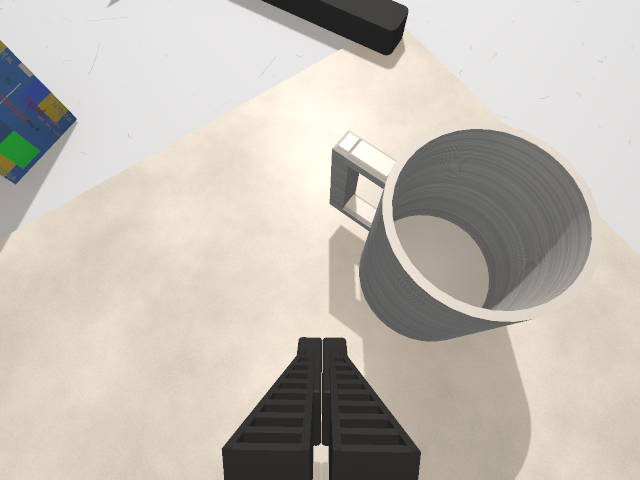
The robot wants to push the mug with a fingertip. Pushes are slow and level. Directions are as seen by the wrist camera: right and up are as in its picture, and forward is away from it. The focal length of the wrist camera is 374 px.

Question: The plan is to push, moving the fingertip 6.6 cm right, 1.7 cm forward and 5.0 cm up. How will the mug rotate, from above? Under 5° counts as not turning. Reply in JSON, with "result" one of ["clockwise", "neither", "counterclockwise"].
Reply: {"result": "counterclockwise"}

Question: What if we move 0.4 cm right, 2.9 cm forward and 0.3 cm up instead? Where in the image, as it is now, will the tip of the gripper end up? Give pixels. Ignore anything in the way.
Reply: (330, 335)

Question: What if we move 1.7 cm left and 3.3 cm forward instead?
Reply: (285, 338)
